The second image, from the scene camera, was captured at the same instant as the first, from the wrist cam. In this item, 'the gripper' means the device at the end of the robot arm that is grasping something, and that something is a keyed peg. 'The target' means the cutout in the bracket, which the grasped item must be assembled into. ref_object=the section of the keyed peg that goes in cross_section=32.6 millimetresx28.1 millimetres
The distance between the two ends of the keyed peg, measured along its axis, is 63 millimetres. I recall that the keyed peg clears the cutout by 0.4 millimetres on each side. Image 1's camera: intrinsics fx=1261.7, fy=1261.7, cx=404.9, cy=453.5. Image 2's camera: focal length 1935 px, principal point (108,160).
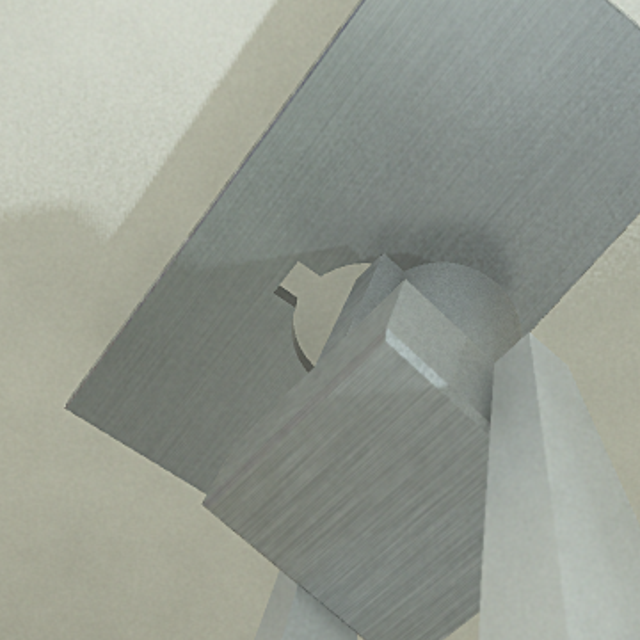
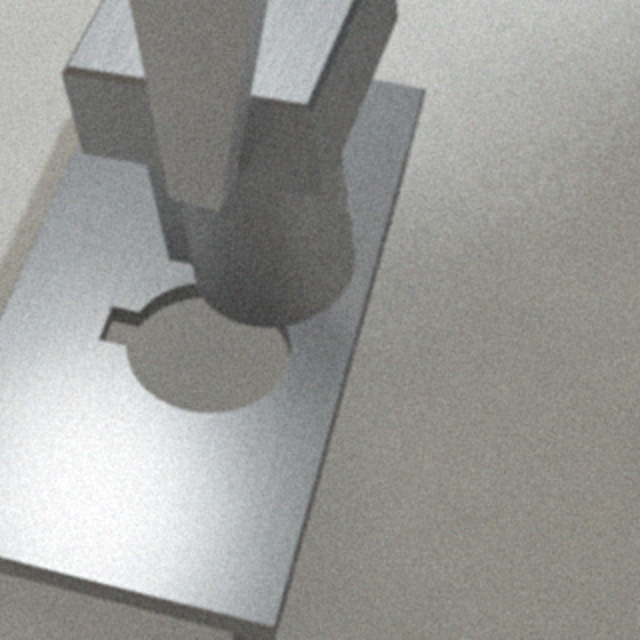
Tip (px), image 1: (444,335)
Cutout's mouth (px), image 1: (367,333)
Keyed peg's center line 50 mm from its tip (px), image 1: (406,470)
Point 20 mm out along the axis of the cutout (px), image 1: (363,384)
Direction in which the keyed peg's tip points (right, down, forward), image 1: [0.14, -0.48, 0.87]
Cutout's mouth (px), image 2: (208,345)
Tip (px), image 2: (274,264)
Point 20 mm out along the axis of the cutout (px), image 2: (209,272)
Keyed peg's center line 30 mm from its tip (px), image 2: (253,146)
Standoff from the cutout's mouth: 10 mm
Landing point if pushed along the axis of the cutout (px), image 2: (272,301)
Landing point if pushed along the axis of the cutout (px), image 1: (443,310)
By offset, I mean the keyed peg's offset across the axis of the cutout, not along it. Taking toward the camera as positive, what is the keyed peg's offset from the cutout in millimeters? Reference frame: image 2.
-10 mm
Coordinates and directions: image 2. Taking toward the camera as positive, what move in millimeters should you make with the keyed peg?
10 mm
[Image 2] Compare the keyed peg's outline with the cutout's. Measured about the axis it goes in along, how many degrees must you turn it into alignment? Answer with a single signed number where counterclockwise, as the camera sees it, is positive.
+5 degrees
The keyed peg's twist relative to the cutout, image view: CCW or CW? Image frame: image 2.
CW
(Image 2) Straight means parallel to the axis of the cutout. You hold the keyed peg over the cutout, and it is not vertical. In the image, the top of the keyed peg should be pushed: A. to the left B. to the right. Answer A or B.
B
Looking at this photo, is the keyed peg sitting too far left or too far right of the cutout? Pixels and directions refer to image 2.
It's sitting too far right.
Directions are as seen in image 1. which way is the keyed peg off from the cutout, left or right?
right
